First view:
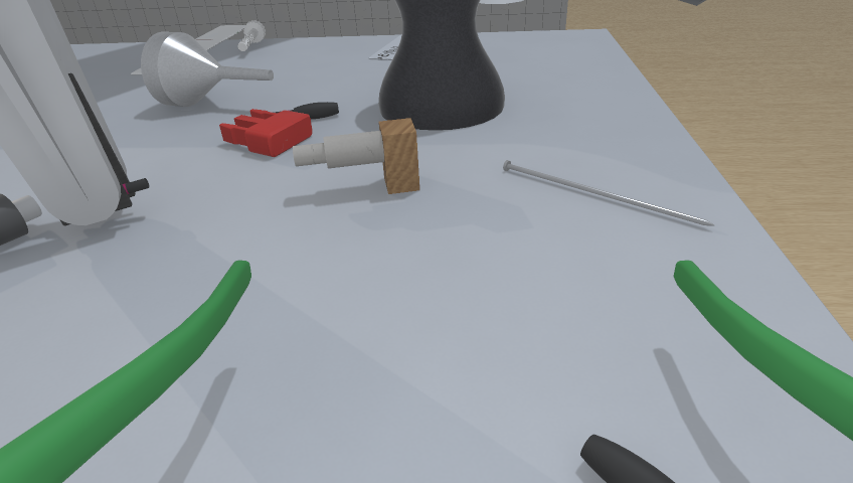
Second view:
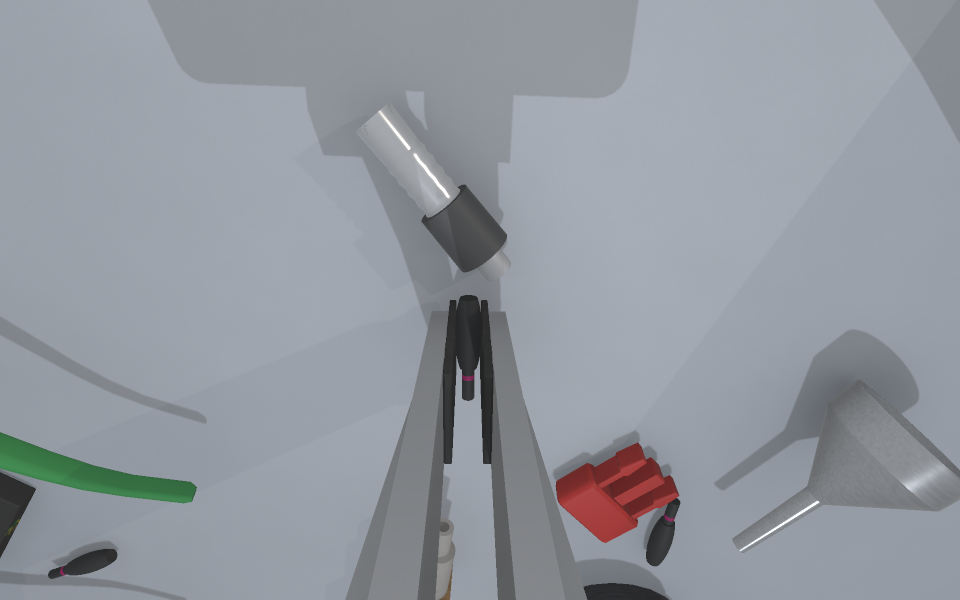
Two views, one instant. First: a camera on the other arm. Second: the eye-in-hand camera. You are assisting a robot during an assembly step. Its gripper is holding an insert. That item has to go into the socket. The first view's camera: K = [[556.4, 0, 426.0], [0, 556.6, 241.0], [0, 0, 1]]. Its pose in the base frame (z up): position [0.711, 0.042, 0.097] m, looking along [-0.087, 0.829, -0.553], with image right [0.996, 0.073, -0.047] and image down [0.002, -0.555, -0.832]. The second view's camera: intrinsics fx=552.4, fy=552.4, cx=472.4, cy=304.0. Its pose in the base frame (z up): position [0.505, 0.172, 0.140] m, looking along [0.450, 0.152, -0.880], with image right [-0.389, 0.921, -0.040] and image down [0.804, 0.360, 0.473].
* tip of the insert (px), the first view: (147, 182)
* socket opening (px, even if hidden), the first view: (294, 156)
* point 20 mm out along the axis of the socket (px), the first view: (235, 163)
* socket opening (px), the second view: (443, 526)
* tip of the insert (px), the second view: (468, 397)
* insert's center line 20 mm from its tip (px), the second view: (468, 334)
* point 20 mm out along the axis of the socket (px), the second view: (451, 482)
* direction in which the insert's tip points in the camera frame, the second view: [-0.01, 0.93, 0.37]
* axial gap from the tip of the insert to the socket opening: 50.6 mm
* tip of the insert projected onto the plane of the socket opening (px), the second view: (445, 517)
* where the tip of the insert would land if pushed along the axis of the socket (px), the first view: (296, 165)

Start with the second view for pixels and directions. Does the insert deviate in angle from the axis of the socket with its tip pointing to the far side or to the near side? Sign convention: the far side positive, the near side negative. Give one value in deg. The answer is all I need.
-6

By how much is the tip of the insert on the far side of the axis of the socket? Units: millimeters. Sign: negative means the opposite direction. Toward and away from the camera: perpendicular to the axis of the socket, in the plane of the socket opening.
3.8

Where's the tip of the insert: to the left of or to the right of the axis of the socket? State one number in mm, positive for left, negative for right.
-0.1

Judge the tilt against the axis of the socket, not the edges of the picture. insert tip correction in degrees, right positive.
-9

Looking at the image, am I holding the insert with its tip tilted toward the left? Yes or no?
No

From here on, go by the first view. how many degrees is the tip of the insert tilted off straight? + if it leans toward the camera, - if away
-5°

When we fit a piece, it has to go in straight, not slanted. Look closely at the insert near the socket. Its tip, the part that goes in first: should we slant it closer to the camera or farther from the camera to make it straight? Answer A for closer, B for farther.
A

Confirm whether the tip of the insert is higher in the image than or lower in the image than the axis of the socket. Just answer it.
lower

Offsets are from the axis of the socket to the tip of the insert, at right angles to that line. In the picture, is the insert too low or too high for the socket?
It's too low in the picture.
